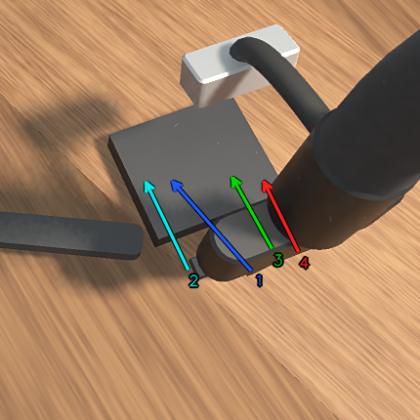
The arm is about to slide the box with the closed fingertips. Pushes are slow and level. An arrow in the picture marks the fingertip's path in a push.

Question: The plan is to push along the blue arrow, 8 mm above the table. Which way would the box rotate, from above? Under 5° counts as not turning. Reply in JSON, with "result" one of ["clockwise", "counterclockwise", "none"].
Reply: {"result": "clockwise"}
